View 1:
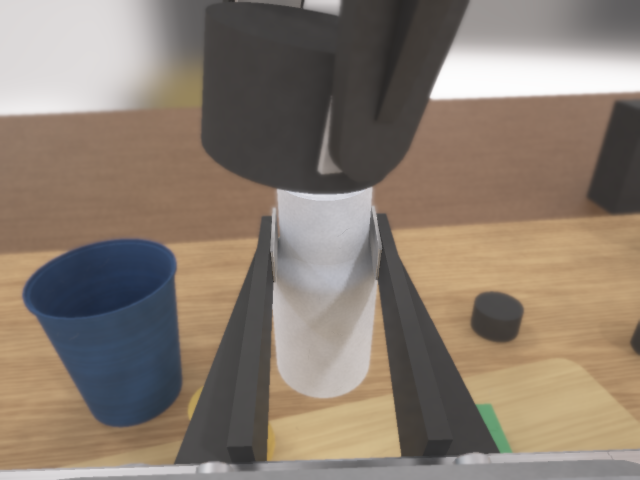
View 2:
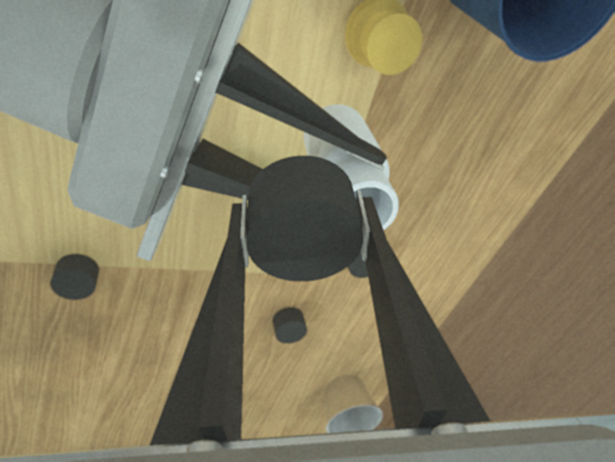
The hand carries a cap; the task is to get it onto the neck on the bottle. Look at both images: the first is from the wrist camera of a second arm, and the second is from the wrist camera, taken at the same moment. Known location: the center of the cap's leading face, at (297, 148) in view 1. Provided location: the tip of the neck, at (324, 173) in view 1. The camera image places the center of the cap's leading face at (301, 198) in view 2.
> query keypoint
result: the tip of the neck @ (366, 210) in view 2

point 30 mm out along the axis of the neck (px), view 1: (325, 38)
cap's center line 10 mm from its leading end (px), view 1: (307, 84)
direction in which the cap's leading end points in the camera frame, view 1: [-0.17, 0.82, 0.55]
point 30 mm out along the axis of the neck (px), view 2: (389, 265)
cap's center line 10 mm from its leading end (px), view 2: (303, 223)
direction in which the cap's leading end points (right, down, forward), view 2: [-0.07, -0.70, 0.71]
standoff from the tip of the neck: 21 mm
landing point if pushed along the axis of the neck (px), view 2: (294, 165)
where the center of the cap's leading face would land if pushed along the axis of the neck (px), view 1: (300, 253)
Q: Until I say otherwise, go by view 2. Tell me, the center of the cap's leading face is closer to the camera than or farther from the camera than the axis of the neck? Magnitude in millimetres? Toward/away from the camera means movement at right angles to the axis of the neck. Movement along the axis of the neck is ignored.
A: 25 mm closer
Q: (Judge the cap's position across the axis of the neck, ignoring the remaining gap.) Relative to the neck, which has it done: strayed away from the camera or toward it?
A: toward
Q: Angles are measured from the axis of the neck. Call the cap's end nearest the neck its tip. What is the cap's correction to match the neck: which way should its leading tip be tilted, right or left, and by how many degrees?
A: Left, 5 degrees
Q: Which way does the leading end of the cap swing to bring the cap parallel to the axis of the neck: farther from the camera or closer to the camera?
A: farther
